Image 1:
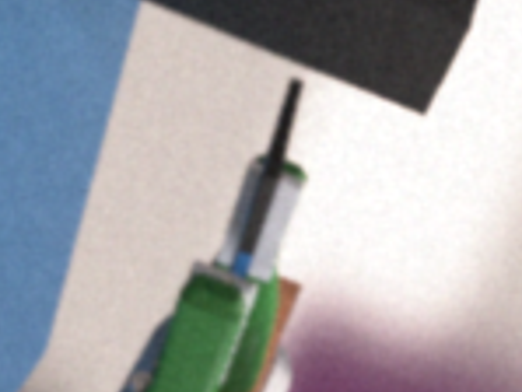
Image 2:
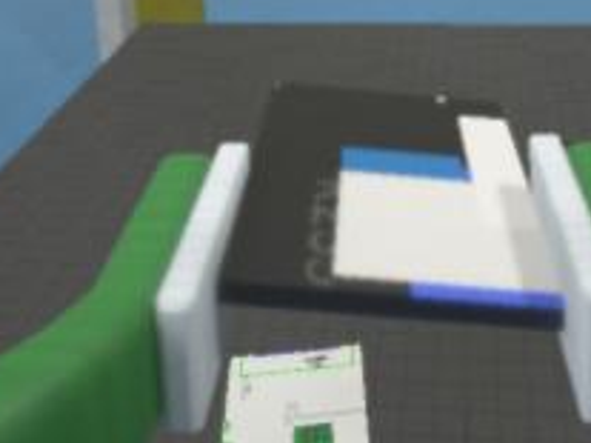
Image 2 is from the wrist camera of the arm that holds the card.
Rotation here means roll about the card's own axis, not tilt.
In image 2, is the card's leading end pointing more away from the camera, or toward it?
Away
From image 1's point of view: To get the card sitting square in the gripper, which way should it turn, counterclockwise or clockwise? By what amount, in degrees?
Clockwise, 7.7 deg
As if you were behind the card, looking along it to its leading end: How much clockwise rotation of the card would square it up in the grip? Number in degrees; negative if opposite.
-7.7
